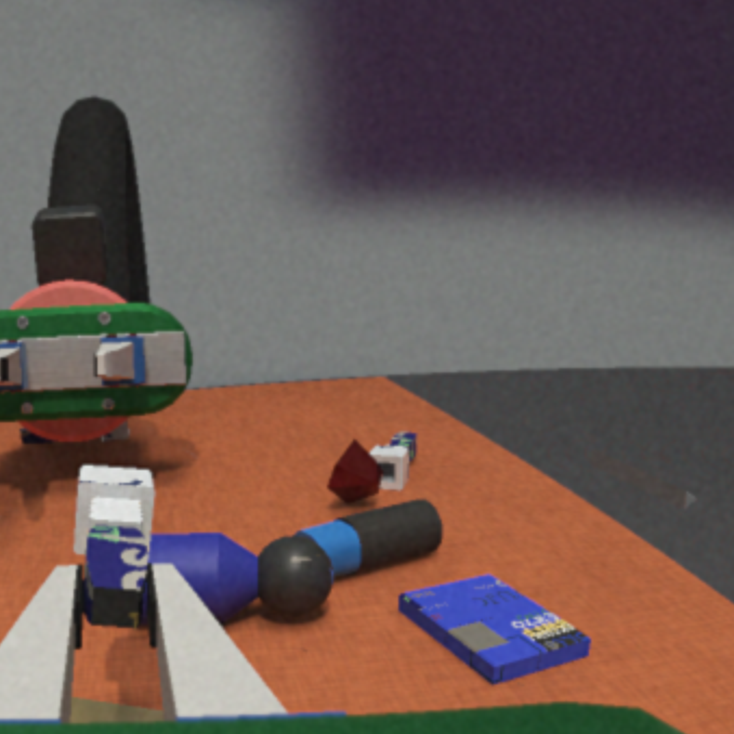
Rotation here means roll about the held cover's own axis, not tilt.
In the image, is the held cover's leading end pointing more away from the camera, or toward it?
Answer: away
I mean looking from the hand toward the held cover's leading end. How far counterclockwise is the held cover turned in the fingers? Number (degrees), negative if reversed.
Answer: -5
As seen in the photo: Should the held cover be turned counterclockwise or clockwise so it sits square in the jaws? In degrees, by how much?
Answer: 5° counterclockwise
